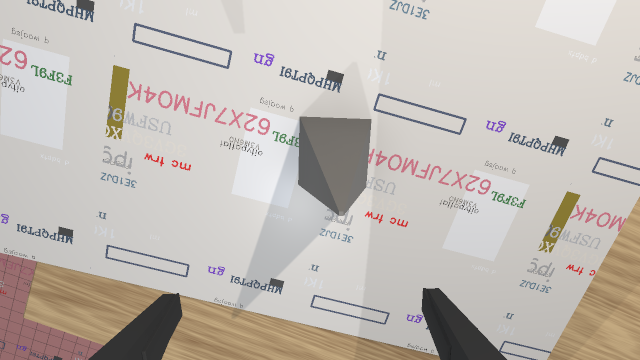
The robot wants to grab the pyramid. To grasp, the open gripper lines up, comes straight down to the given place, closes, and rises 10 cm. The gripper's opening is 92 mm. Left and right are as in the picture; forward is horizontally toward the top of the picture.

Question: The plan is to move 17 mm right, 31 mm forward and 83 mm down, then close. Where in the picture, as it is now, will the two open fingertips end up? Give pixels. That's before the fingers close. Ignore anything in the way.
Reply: [255, 165] and [420, 161]

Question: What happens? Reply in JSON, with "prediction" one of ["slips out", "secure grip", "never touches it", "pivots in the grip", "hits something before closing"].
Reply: {"prediction": "never touches it"}
